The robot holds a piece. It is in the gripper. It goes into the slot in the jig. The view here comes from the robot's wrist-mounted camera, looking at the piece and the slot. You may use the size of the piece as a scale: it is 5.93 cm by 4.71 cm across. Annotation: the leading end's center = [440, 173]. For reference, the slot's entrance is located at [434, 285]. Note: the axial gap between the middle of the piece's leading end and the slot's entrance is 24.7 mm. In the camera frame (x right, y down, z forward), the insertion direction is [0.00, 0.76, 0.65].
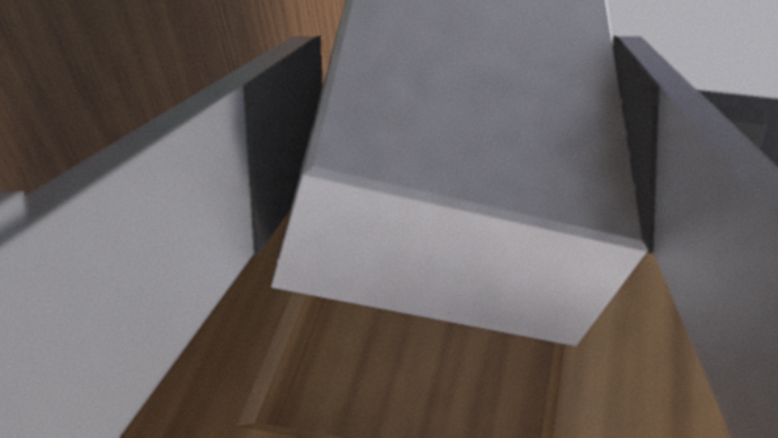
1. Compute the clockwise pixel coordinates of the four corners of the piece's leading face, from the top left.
[339, 39], [552, 95], [568, 342], [278, 286]
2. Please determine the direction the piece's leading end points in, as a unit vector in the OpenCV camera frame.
[-0.33, 0.72, 0.61]
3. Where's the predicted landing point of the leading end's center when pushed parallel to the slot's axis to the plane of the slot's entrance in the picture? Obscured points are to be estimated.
[446, 257]
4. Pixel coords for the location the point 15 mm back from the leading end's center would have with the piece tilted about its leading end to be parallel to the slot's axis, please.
[435, 112]
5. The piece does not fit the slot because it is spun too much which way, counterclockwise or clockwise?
counterclockwise
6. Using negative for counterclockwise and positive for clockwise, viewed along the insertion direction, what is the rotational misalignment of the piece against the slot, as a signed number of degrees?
-9.4°
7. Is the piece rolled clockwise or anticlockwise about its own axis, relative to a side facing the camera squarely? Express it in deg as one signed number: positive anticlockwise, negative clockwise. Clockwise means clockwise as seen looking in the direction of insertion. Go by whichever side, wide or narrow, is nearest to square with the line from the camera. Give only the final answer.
14.2
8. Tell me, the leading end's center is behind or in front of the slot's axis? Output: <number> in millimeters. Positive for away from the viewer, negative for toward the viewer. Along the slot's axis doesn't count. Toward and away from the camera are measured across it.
6
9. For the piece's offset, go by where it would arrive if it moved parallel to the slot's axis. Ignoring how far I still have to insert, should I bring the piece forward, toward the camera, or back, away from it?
I should bring it forward.
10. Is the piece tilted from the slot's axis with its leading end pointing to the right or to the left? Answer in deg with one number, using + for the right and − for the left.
-19.1
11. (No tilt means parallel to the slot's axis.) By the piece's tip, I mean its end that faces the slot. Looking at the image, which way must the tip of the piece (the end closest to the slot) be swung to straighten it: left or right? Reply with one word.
right
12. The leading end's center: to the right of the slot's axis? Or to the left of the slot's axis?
right
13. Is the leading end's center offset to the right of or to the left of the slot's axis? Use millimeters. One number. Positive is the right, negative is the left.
3
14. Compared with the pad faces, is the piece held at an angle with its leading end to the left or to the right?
left
